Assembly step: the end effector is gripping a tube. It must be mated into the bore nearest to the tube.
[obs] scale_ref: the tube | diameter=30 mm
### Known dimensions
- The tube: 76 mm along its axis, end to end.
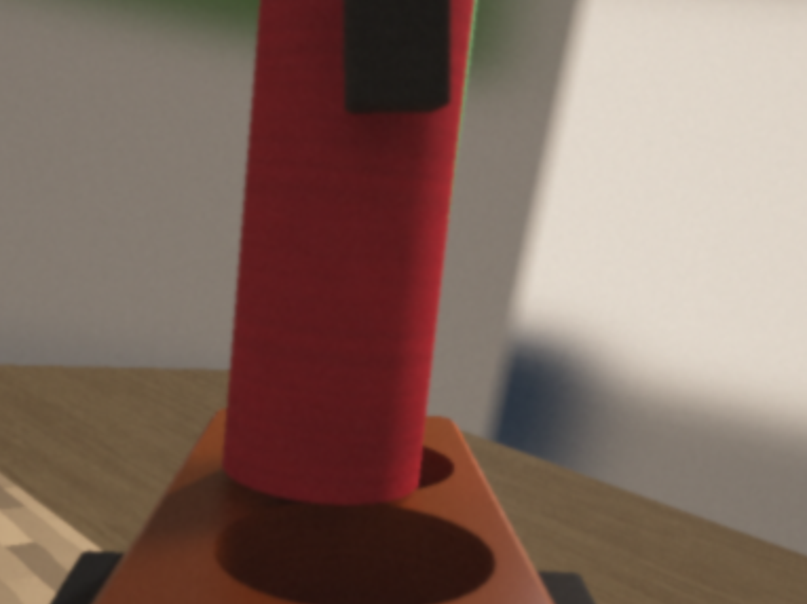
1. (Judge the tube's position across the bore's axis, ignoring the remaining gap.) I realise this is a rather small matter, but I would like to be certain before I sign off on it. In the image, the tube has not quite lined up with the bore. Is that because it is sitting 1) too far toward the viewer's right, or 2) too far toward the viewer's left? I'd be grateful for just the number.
2

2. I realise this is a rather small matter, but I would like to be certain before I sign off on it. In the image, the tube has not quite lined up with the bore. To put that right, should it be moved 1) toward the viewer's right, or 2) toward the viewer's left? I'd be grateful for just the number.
1

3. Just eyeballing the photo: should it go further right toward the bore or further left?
It should go further right.

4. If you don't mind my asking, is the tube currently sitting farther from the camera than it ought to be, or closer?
closer

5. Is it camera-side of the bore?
Yes.

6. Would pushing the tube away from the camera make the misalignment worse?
No

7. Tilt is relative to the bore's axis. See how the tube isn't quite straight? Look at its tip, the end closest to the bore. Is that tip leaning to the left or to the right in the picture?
Left
